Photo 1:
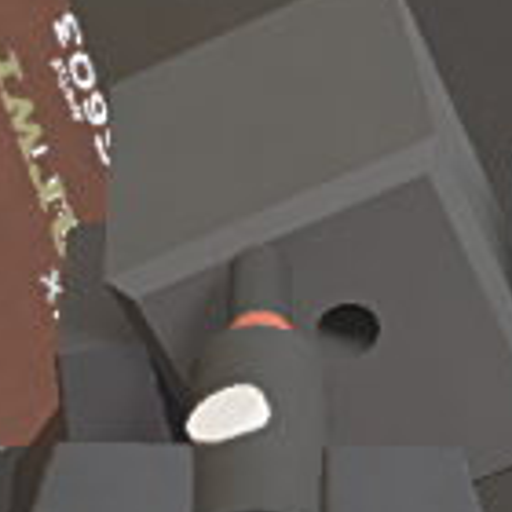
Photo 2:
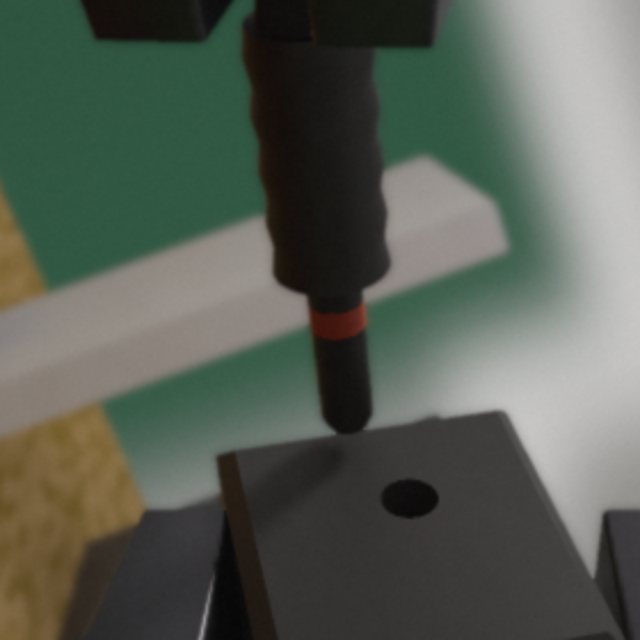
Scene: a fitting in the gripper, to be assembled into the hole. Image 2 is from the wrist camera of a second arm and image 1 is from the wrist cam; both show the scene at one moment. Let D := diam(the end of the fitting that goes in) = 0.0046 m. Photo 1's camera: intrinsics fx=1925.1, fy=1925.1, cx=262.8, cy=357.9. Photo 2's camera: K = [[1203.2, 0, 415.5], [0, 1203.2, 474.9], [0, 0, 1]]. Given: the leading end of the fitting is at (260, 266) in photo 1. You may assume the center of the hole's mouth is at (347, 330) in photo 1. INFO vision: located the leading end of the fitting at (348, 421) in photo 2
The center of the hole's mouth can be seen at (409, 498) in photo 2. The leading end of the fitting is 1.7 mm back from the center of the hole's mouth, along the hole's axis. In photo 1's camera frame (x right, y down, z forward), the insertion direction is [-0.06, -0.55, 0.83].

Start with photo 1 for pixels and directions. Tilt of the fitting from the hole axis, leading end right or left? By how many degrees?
right, 3.4 degrees

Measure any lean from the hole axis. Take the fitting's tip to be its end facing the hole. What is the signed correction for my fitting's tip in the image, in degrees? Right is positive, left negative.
-3.4°

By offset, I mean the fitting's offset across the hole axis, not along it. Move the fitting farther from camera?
Yes

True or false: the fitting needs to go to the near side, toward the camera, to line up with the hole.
False

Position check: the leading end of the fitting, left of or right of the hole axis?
left

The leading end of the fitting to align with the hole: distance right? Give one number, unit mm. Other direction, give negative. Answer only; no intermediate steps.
+6

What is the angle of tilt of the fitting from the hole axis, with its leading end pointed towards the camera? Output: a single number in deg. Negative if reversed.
-0.7
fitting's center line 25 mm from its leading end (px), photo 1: (258, 471)
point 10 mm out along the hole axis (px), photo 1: (360, 405)
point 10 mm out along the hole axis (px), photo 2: (410, 402)
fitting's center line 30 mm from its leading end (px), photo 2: (312, 84)
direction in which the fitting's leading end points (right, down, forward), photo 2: [0.05, 0.76, 0.64]
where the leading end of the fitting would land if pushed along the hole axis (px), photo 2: (348, 436)
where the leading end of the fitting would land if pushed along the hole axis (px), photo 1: (259, 254)

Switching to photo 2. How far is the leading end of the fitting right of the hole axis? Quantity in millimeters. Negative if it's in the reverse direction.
-5

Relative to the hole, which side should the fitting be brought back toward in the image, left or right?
Right
